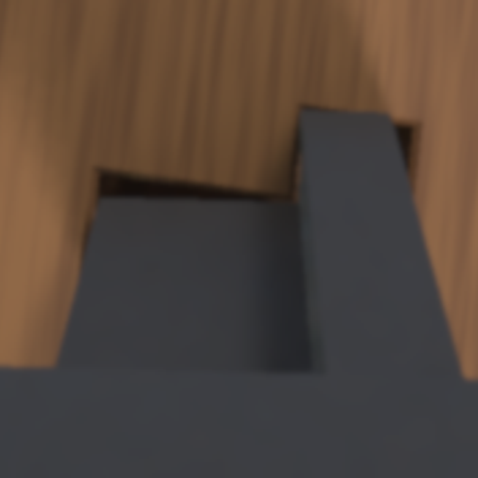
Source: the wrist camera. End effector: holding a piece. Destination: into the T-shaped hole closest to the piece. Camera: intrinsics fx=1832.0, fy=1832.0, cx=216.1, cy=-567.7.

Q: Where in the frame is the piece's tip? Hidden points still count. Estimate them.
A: (243, 258)

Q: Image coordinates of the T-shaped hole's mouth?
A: (242, 264)

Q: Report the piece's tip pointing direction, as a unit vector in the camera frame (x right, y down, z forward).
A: [0.02, 0.11, 0.99]

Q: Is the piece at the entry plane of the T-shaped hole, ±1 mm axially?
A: yes

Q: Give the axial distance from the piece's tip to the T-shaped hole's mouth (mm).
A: 0.9 mm

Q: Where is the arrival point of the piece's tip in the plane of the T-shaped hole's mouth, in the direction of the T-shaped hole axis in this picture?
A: (243, 255)

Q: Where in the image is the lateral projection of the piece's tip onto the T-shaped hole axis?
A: (241, 267)

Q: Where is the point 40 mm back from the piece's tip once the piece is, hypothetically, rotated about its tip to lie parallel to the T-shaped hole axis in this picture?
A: (218, 418)

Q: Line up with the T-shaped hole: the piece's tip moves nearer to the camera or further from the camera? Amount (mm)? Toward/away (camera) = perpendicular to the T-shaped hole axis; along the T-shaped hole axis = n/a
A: further, 0.9 mm

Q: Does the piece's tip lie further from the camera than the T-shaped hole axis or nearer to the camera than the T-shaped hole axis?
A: nearer

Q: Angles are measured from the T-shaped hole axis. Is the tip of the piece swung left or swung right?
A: It's swung left.

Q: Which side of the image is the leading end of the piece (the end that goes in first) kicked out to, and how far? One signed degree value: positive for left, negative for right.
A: 3°

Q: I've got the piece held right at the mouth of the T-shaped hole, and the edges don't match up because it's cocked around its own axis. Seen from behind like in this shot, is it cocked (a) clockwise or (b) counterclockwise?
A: b

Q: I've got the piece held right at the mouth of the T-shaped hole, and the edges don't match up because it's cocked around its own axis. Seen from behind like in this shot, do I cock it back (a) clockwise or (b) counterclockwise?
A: a
